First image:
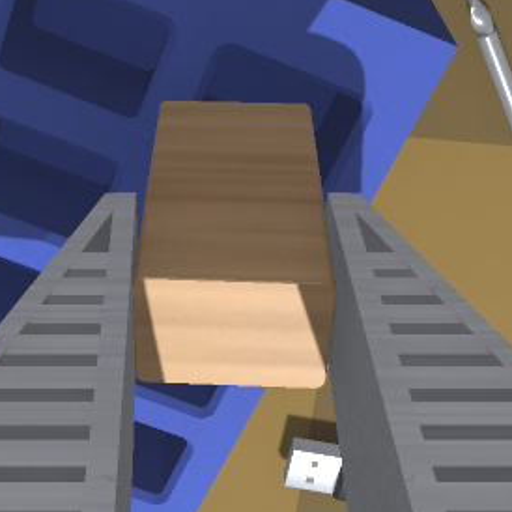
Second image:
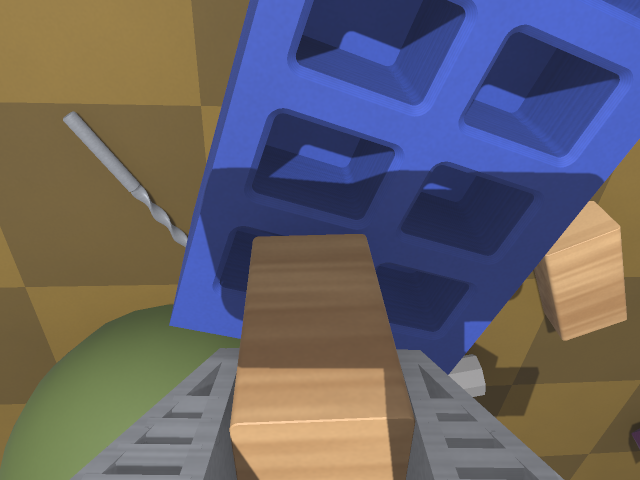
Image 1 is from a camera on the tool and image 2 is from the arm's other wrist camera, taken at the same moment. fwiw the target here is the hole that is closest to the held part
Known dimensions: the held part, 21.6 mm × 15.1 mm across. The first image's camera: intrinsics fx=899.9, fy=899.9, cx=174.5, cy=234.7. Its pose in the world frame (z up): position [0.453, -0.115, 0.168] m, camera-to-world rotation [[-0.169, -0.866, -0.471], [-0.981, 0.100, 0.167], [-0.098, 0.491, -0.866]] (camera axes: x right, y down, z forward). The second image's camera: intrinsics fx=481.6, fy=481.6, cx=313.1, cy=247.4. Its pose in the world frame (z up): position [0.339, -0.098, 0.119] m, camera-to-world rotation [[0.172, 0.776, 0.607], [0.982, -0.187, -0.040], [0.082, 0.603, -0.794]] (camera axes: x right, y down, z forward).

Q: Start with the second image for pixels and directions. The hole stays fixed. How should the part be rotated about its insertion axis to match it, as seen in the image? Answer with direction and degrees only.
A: clockwise 21 degrees

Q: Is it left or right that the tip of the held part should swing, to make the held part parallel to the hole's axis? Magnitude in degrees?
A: 2° left

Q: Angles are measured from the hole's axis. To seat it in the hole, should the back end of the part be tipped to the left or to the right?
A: right

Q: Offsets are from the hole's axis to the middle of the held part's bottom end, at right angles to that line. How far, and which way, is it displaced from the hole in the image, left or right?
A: 6 mm right

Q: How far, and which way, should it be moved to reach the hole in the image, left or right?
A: 6 mm left

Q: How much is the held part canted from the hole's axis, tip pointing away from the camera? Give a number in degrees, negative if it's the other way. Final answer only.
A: 5

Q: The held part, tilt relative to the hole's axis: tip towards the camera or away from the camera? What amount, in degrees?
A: 5° away

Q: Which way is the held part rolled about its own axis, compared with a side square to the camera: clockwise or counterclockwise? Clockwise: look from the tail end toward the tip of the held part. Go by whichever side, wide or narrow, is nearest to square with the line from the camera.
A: clockwise

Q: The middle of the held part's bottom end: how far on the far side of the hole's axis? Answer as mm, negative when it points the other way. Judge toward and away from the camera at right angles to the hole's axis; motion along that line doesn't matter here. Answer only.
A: -3

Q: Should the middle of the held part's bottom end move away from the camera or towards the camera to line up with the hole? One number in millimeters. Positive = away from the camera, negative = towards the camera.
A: 3

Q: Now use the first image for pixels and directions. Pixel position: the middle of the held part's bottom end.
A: [233, 148]

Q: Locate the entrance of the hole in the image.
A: [273, 125]

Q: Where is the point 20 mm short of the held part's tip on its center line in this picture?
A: [232, 223]

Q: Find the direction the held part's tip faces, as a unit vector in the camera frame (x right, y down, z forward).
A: [0.06, -0.57, 0.82]

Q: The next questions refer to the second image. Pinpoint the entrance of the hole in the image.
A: [281, 274]

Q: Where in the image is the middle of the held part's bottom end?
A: [310, 268]

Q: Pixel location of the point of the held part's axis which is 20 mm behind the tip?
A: [314, 338]

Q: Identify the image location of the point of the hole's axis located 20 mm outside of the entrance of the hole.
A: [284, 350]

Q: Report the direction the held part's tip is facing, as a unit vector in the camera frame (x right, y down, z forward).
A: [-0.04, -0.53, 0.85]

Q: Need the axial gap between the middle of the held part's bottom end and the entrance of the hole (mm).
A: 2

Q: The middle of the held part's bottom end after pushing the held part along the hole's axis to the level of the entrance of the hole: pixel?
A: [309, 261]

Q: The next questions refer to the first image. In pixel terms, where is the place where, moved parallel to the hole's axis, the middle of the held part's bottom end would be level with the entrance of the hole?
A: [234, 142]
